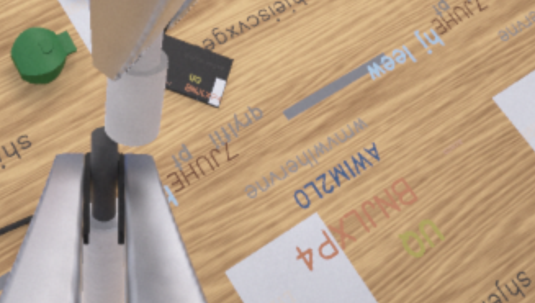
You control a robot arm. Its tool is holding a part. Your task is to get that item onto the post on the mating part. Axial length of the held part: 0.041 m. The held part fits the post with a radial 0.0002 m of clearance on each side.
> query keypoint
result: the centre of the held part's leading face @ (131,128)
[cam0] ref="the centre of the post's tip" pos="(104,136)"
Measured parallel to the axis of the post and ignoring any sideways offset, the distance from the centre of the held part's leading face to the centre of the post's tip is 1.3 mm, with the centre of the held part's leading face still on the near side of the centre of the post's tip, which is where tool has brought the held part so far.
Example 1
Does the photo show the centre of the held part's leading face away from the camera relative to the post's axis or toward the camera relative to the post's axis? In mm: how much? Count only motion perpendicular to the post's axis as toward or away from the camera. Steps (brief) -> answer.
Leading end at (131,128), post at (104,136)
Gap along the axis ≈ 1.3 mm
Pushed straight on, it lands at (131,132)
Its miss has a component of 4.1 px away from the camera
Scale that way ≈ 3.52 px/mm
Offset = 4.1 / 3.52 = 1.2 mm
So: away, 1.2 mm
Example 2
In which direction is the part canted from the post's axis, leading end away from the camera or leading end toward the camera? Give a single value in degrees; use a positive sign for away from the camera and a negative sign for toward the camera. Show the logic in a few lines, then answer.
If it were straight, the part would be seen about 46° from end-on
It's seen about 49° from end-on
Its back end leans 49 - 46 = 3° away from the camera, so its leading end points toward the camera
So: -3
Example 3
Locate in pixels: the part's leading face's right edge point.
(159,129)
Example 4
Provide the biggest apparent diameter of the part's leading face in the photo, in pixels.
55 px
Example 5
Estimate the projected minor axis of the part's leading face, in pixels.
37 px
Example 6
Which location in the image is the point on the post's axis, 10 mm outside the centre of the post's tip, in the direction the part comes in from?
(105,99)
